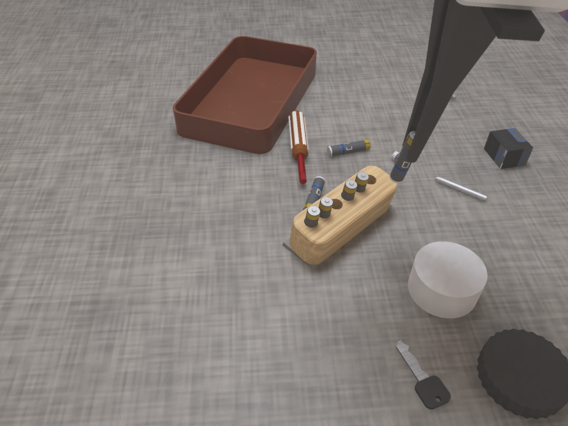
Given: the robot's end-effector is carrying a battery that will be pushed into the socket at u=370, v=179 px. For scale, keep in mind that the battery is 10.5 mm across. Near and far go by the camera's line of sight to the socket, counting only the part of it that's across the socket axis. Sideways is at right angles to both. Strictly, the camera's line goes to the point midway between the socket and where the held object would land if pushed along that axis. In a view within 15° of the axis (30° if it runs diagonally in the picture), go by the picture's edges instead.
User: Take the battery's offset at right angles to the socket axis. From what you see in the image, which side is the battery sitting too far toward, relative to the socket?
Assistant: The right
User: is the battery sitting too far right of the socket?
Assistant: yes
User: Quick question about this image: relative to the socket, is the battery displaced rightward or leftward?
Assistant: It's displaced rightward.
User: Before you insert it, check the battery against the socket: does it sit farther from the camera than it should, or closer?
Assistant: Closer
